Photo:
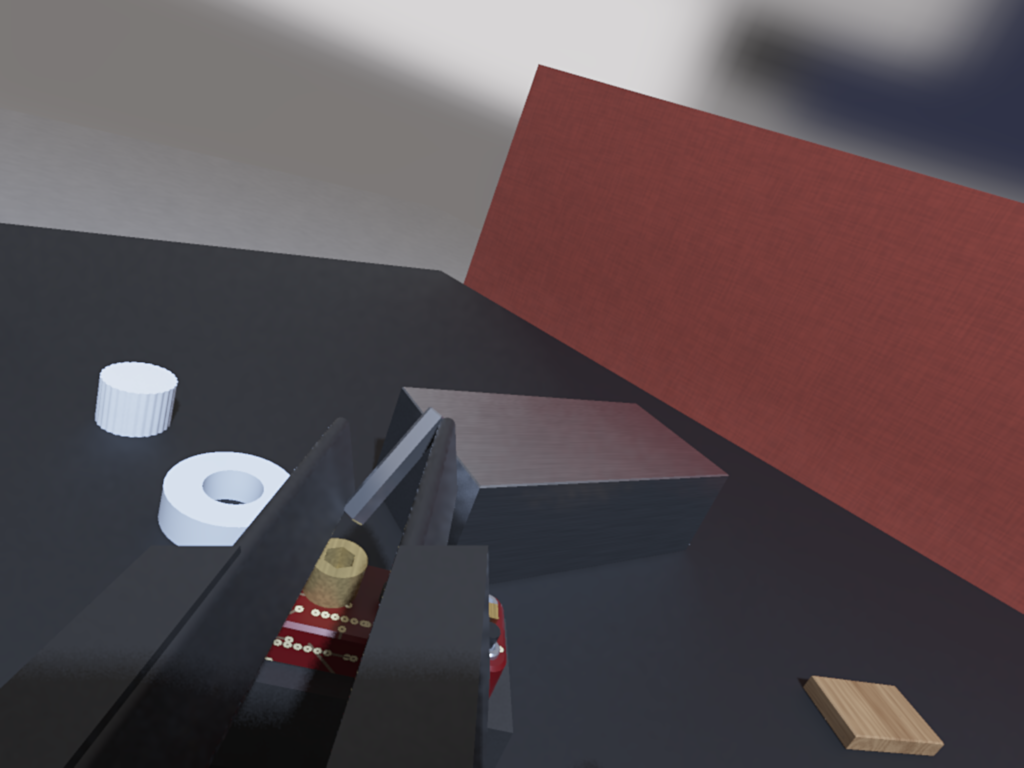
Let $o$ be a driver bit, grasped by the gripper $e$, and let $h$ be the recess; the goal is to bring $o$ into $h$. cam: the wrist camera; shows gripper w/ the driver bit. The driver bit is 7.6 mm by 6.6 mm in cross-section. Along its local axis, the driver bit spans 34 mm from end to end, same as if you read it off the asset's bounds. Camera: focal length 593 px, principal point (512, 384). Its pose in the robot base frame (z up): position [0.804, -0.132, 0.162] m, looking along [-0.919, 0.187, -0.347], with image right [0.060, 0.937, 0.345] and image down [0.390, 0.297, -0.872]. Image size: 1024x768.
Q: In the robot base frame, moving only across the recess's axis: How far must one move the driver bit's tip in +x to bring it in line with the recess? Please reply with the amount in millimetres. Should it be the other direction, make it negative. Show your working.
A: Move right ≈ 0.3 mm, along [0.00, 1.00, 0.00]
Move away from the camera ≈ -4.1 mm, along [-1.00, 0.00, 0.00]
x: 0.3 × 0.0 + -4.1 × -1.0 = 4.1 mm
So: 4.1
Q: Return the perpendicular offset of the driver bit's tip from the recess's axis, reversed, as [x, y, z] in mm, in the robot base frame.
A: [4.1, 0.3, 0.0]
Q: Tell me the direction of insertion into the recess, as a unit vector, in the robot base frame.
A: [0.00, 0.00, -1.00]
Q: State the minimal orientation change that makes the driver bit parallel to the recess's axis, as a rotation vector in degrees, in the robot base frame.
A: [25, 23, 0]
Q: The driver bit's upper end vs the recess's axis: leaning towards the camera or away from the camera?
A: away
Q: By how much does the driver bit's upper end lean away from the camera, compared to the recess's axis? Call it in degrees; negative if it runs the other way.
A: 25
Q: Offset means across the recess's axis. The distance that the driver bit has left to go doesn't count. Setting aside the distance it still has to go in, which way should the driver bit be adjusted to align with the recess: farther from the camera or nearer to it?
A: Nearer
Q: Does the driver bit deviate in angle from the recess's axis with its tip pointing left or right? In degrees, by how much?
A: left, 24°
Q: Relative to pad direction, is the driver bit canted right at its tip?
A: no
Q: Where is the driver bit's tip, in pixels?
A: (351, 516)
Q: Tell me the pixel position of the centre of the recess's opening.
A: (339, 557)
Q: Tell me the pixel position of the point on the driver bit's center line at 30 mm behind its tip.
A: (428, 427)
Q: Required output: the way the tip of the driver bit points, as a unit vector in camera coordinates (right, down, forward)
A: [-0.64, 0.75, -0.14]
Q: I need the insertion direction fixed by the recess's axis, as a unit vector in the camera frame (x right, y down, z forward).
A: [-0.35, 0.87, 0.35]
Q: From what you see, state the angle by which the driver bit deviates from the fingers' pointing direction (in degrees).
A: 111°
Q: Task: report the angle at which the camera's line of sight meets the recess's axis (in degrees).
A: 49°
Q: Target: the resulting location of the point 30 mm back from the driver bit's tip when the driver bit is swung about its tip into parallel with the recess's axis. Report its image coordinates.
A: (383, 417)
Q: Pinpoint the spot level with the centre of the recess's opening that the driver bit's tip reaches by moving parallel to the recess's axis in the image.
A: (341, 546)
